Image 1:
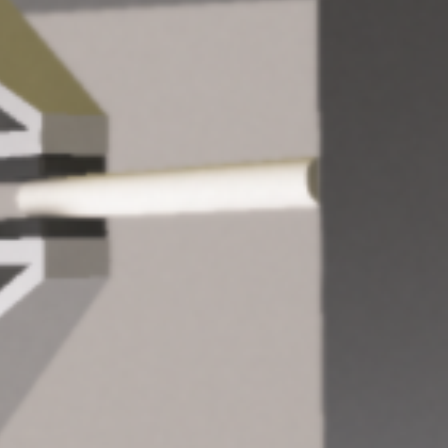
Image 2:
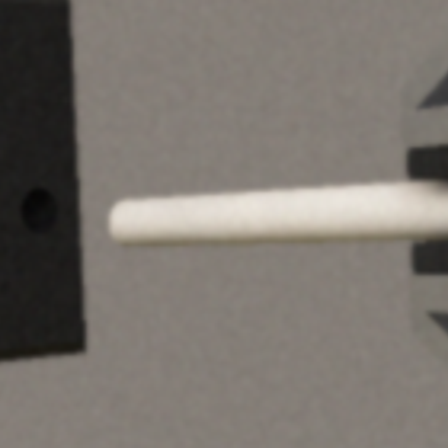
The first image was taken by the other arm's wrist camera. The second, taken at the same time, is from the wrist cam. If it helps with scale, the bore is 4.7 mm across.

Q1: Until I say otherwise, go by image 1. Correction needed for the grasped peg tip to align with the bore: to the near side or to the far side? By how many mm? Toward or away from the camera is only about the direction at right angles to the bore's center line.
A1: near side, 1.3 mm
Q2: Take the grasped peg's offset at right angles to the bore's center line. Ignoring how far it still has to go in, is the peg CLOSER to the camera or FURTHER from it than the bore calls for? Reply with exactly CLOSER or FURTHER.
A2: FURTHER
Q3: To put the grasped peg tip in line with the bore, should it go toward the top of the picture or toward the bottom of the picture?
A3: down
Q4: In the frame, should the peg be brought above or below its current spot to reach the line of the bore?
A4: Below
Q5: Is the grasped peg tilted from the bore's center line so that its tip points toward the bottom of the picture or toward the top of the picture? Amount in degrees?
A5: 0 deg
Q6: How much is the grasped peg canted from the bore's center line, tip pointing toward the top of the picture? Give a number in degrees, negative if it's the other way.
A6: 0
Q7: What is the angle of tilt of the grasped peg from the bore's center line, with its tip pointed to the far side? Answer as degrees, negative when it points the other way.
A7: 1
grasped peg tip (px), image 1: (322, 180)
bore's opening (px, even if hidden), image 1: (418, 194)
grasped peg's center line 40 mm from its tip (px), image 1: (37, 198)
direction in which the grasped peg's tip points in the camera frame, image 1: [0.52, -0.01, -0.85]
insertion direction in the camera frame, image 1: [0.51, 0.00, -0.86]
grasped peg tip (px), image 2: (127, 223)
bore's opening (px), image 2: (39, 211)
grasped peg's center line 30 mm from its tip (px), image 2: (404, 211)
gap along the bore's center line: 10.9 mm
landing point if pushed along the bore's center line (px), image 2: (49, 227)
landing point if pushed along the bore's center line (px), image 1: (428, 173)
